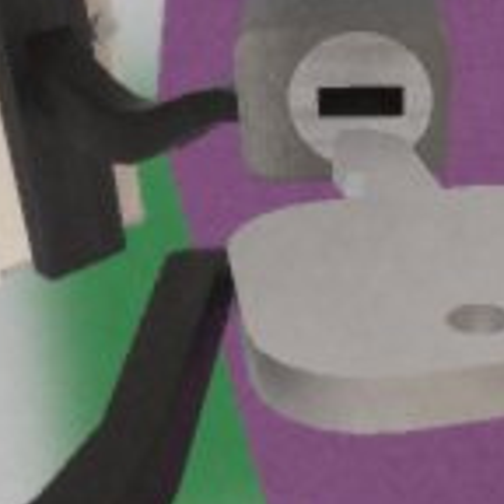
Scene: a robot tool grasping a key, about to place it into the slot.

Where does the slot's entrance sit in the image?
[360, 101]
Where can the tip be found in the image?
[353, 142]
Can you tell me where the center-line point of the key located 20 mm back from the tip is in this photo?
[403, 222]
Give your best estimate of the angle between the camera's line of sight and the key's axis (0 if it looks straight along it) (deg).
21
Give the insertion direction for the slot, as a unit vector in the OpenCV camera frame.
[-0.06, -0.56, 0.83]
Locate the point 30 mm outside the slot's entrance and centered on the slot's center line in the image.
[363, 262]
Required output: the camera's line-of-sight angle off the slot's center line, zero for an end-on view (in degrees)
23
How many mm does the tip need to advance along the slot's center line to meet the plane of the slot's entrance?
7 mm
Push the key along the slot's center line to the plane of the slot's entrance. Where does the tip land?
[353, 112]
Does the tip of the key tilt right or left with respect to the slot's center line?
Left
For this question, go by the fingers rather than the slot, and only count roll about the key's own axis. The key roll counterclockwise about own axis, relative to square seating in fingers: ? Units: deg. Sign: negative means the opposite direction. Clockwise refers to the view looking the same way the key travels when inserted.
1
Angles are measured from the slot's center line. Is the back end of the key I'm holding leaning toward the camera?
Yes.
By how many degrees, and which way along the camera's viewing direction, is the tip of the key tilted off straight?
7° away from the camera
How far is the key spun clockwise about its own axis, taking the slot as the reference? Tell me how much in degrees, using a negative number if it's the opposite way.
0
